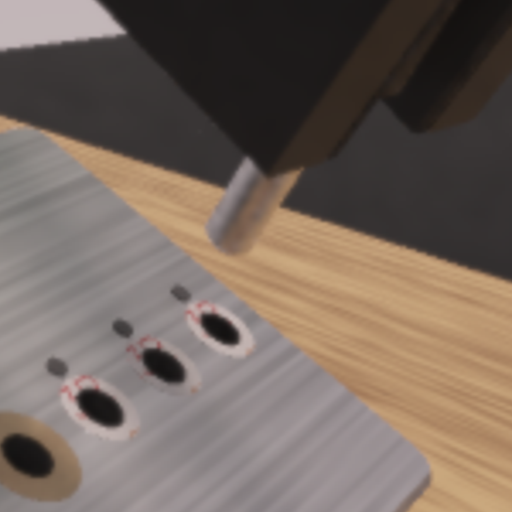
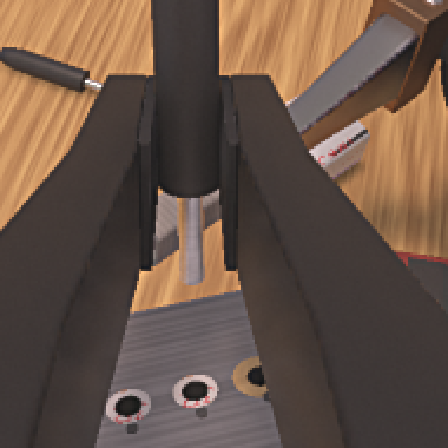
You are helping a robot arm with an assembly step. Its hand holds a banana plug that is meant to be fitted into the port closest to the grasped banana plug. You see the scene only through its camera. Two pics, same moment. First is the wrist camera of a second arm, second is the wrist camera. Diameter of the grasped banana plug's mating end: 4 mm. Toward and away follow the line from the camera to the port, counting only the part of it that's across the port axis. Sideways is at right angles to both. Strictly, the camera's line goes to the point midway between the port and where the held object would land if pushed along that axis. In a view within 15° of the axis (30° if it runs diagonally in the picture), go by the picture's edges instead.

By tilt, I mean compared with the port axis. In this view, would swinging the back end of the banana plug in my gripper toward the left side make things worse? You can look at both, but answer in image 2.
No
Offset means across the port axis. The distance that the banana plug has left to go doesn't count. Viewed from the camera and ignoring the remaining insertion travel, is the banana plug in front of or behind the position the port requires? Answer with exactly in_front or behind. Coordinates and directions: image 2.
behind
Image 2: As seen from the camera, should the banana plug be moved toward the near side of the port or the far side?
near
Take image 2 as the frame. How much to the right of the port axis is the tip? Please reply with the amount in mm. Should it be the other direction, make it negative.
+1.8
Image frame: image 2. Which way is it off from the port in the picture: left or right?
Right
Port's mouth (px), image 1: (100, 408)
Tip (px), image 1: (225, 242)
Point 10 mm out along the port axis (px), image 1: (155, 324)
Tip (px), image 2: (192, 280)
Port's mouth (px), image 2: (195, 390)
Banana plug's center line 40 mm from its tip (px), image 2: (186, 48)
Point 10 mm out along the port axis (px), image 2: (189, 343)
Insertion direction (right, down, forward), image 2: [0.10, 0.93, 0.35]
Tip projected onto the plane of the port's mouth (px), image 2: (204, 382)
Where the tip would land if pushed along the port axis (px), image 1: (101, 427)
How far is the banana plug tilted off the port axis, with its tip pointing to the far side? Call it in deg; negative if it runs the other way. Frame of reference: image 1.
+4
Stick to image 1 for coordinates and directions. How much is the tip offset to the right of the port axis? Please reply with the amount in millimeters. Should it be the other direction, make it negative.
+1.0
